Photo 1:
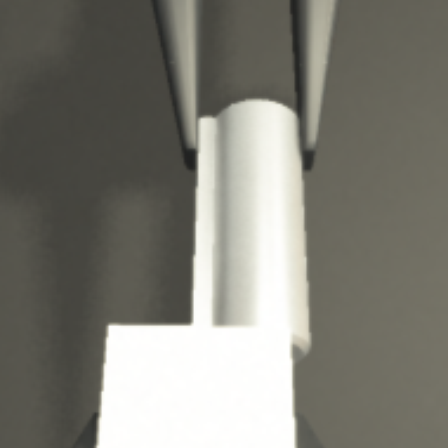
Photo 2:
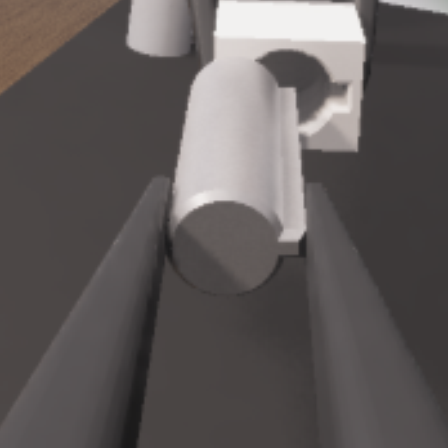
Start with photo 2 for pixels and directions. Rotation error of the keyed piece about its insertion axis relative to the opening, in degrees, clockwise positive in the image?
-3
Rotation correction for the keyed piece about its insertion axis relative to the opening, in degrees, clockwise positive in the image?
+3
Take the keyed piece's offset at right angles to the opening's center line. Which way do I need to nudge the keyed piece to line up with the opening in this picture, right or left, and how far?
Right, 10.9 mm
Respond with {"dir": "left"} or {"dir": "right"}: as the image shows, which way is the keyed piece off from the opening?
{"dir": "left"}
